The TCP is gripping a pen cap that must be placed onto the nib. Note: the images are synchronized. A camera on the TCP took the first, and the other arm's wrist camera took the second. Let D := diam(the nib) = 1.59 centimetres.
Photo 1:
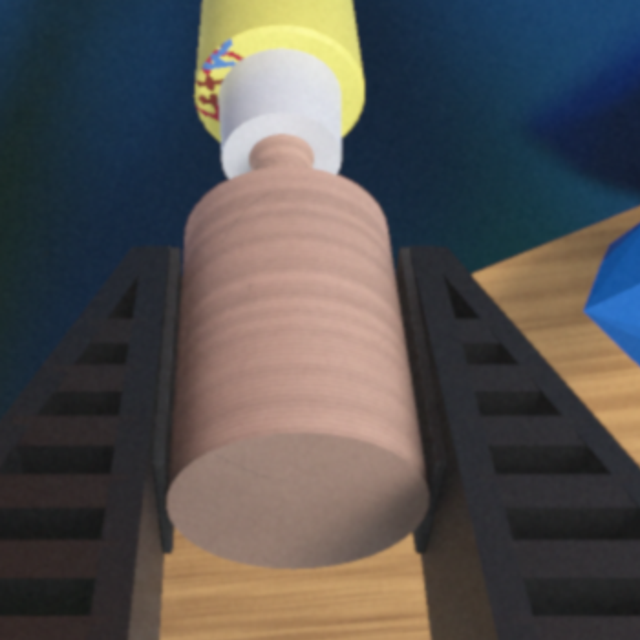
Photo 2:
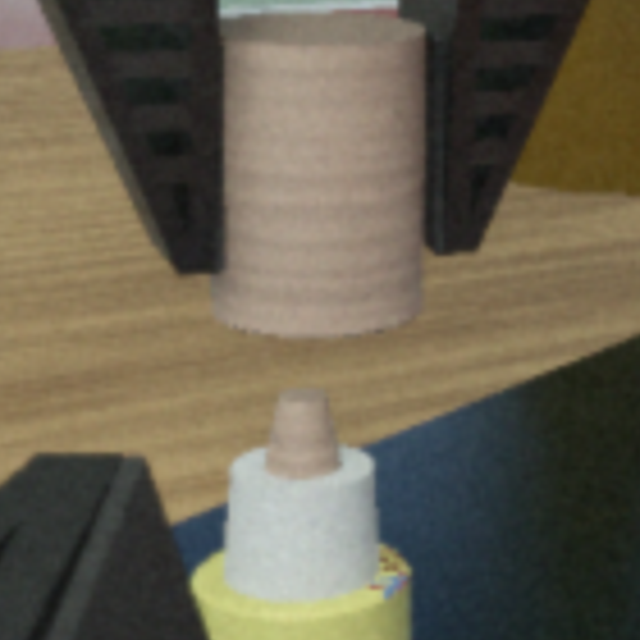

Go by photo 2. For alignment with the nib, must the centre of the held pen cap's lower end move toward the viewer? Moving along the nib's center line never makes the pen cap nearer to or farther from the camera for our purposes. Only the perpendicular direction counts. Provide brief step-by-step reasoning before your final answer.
Photo 2: leading end at (318, 309), nib at (303, 394)
Photo 1: leading end at (285, 239), nib at (283, 204)
Let g be the gap along the axis, d the offset away from photo 2's camera, and s the offset to the right in photo 2
s ≈ 1.5 mm
In photo 2 it looks 8.6 mm out along the axis: 0.95 g + 0.32 d = 8.6
In photo 1 it looks 3.5 mm out along the axis: 0.69 g + 0.69 d - 0.21 s = 3.5
Solving: g = 10.8 mm, d = -5.3 mm
Final answer: no
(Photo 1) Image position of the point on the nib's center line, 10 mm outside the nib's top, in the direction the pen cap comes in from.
(285, 270)
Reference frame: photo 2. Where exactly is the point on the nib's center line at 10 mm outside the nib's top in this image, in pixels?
(303, 303)
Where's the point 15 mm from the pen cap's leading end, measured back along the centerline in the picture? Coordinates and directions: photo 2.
(318, 165)
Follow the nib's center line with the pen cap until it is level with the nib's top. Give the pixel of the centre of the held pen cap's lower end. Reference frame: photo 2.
(318, 411)
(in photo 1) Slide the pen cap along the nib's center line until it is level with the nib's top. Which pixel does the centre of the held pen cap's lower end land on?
(283, 167)
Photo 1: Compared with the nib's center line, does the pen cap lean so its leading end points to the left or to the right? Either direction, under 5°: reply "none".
none
